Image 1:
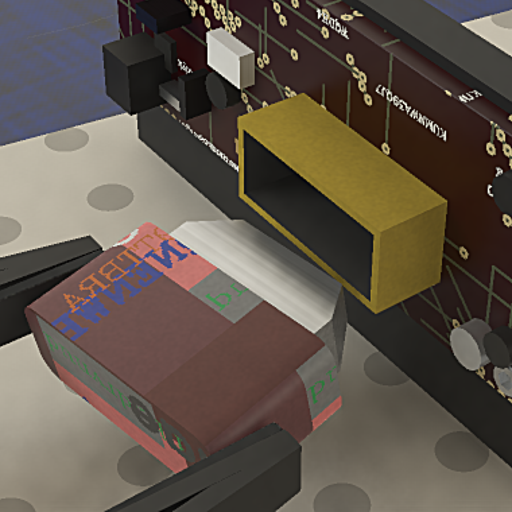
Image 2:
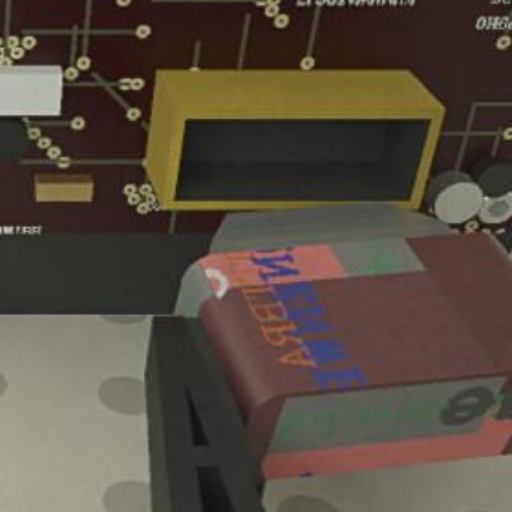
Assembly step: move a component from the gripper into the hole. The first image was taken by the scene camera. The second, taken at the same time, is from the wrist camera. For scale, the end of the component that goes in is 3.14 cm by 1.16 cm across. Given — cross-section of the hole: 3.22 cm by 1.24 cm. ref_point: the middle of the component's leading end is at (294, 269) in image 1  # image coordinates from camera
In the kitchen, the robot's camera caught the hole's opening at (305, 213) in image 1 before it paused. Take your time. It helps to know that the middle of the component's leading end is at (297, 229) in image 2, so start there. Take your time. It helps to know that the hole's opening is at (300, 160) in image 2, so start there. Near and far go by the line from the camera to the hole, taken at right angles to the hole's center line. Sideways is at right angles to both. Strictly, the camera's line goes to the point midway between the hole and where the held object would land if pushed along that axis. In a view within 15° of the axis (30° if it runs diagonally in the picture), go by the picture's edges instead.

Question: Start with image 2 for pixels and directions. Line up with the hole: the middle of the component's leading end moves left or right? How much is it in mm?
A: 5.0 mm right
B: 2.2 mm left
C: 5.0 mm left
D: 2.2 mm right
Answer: A
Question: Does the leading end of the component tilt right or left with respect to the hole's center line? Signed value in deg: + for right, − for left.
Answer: 0
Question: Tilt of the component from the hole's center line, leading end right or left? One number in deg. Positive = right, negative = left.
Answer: 0
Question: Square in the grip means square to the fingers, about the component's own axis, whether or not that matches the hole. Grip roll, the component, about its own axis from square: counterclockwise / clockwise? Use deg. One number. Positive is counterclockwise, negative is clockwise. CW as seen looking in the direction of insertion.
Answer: -1
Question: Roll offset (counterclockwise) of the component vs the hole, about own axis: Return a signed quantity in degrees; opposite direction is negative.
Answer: 0
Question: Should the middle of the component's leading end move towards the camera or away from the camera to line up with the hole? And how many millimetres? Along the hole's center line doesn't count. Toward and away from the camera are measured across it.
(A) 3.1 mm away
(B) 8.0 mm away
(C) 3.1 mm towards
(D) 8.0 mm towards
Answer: D
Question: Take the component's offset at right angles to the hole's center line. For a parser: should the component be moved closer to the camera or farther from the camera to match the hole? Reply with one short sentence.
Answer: It should be moved closer to the camera.
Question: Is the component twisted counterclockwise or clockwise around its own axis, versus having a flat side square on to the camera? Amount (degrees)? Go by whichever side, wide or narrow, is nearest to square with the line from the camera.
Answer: Clockwise, 35°
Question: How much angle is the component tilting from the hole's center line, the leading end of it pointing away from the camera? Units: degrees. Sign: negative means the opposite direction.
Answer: -13
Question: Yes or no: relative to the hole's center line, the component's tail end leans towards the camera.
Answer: No
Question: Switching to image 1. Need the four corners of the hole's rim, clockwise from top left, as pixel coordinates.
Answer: (243, 128), (373, 234), (370, 301), (244, 193)
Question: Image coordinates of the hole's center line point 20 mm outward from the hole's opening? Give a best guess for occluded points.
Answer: (190, 262)
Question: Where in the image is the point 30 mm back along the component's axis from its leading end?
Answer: (141, 390)
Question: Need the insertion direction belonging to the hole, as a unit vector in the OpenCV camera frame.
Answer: [0.75, -0.35, 0.57]
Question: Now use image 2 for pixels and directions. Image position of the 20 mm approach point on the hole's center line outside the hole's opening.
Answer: (352, 240)
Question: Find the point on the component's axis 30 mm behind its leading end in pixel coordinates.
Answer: (401, 400)
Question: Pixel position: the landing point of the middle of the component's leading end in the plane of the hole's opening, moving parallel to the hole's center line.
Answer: (292, 220)
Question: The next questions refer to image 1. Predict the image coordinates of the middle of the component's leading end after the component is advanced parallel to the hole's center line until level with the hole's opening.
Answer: (306, 263)
